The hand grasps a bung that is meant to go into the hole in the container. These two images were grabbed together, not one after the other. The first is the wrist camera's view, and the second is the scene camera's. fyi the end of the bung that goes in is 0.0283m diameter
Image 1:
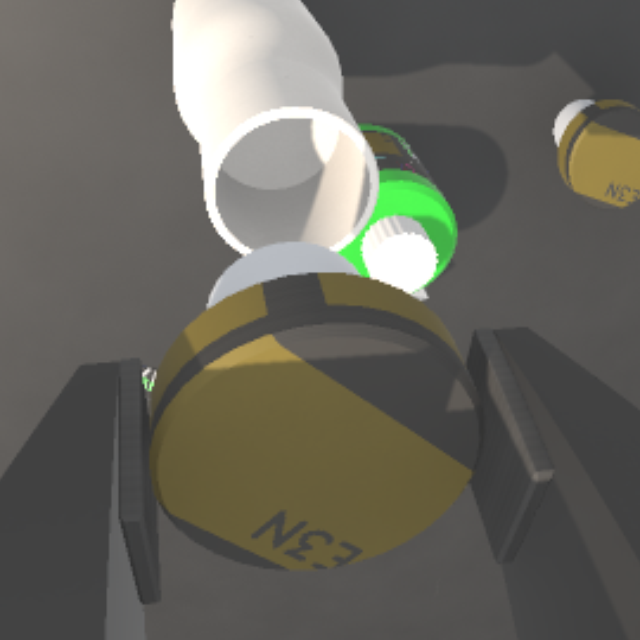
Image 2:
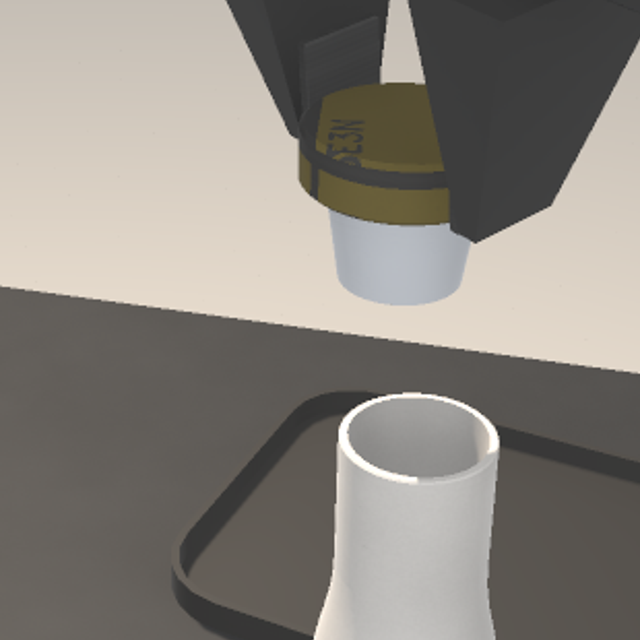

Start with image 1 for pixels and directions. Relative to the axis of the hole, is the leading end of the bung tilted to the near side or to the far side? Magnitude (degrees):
0°

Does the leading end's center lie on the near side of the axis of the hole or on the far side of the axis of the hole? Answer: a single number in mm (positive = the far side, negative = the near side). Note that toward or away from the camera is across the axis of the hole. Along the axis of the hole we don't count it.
1.3

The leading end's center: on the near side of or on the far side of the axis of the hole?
far side

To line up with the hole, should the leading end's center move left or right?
right

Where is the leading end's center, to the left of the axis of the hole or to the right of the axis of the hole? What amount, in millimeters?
left, 5.9 mm
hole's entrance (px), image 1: (293, 190)
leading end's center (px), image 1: (288, 313)
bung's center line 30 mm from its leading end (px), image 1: (319, 459)
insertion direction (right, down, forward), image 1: [-0.03, -0.63, 0.78]
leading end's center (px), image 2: (399, 274)
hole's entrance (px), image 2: (418, 435)
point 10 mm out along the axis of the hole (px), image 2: (421, 393)
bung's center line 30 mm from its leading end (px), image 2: (406, 130)
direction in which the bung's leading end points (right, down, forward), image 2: [0.01, 0.87, 0.49]
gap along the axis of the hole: 35.2 mm
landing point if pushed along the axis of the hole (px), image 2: (391, 427)
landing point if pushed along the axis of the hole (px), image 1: (264, 205)
